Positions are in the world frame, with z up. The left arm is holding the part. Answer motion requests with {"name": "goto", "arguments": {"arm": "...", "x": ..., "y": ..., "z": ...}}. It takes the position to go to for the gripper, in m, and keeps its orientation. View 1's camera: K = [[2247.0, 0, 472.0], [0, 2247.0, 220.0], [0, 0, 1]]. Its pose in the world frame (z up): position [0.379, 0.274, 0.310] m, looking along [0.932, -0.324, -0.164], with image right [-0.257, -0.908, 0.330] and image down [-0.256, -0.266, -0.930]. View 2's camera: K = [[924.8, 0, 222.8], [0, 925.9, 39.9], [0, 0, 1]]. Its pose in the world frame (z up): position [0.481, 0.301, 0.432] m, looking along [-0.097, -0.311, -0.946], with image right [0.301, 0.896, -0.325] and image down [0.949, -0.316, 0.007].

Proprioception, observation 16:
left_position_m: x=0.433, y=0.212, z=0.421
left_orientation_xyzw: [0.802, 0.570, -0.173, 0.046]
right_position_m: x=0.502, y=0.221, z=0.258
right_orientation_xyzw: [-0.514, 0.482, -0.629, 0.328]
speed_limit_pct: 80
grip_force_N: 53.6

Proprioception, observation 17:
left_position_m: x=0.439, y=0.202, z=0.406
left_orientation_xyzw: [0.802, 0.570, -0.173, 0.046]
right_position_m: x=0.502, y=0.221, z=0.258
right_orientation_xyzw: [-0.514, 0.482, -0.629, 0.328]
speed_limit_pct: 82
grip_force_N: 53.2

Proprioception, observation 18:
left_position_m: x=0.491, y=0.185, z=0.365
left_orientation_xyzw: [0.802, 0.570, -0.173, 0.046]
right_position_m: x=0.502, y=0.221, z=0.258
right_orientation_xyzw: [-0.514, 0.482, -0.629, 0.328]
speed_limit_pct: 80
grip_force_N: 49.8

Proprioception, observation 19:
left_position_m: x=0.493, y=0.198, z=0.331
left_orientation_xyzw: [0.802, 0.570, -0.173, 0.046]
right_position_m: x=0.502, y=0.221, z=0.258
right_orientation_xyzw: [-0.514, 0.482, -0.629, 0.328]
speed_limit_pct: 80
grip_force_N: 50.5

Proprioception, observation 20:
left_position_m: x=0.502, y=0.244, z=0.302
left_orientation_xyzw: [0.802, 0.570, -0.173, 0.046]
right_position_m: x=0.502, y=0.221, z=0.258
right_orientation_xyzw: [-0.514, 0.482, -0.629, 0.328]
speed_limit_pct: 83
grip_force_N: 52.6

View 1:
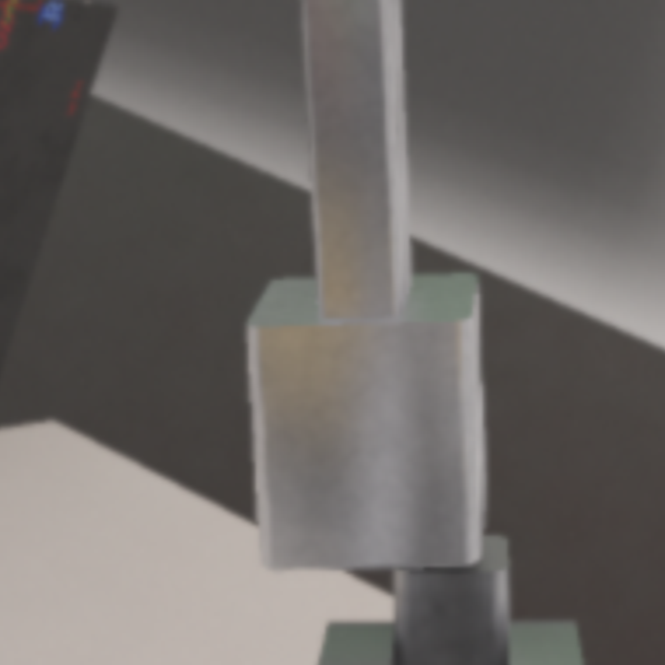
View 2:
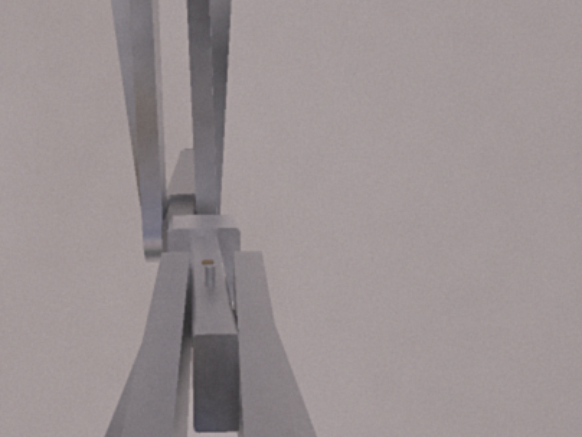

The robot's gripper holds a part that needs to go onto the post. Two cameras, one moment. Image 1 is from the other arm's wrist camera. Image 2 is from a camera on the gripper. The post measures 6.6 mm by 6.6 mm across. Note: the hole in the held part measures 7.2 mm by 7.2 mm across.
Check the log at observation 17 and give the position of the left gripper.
x=0.439, y=0.202, z=0.406
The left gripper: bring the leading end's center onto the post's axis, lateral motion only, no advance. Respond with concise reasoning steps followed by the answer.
Now at x=0.502, y=0.244, z=0.302
Move by x=-0.003, y=-0.003, z=0.001
x: 0.502 - 0.003 = 0.499
y: 0.244 - 0.003 = 0.241
z: 0.302 + 0.001 = 0.303
=> {"name": "goto", "arguments": {"arm": "left", "x": 0.499, "y": 0.241, "z": 0.303}}
